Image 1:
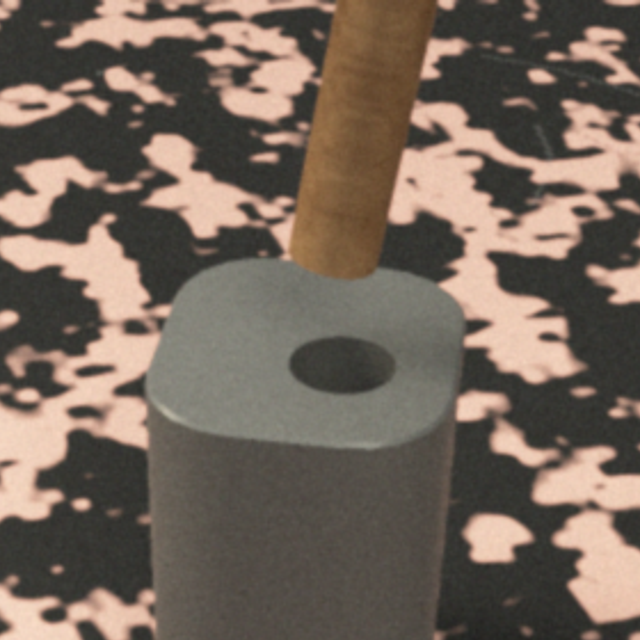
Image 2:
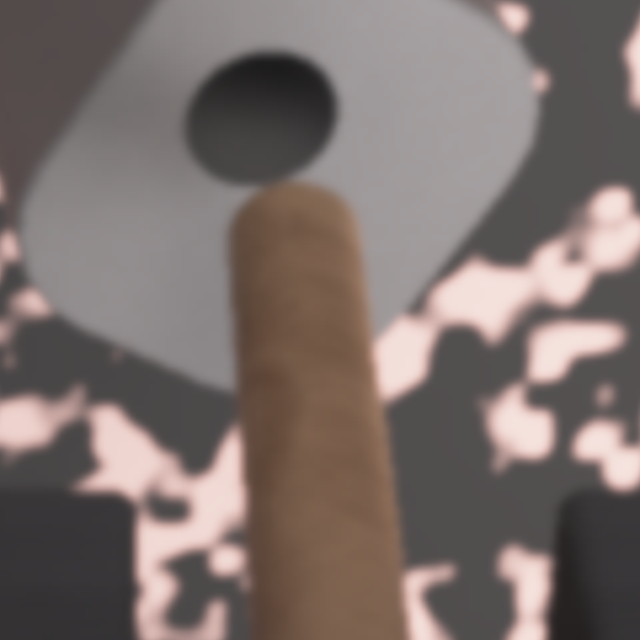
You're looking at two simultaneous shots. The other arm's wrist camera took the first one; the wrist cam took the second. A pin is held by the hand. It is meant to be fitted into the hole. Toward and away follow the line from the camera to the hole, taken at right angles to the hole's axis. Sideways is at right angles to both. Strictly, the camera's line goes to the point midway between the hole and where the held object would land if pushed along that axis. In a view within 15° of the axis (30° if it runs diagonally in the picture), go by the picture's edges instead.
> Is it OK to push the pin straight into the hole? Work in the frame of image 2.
Not yet. Tilt the pin's tail end 10° right and 4° away from the camera, pivoting on its tip. Move the pin 1 mm right and 3 mm towards the camera. Then push it straight in.
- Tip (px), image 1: (332, 258)
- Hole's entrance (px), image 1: (342, 364)
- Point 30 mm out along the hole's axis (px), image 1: (359, 17)
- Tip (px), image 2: (293, 238)
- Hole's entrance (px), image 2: (261, 119)
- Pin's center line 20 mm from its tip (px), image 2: (313, 445)
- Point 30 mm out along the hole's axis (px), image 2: (390, 414)
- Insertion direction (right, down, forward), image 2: [-0.18, -0.59, 0.78]
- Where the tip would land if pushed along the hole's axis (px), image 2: (260, 160)
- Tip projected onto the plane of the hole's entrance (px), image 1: (328, 349)

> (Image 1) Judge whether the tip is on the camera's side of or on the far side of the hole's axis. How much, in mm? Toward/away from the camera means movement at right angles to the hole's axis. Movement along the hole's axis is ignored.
3 mm to the far side

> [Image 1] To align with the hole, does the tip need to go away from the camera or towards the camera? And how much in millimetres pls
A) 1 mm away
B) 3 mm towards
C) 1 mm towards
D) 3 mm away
B
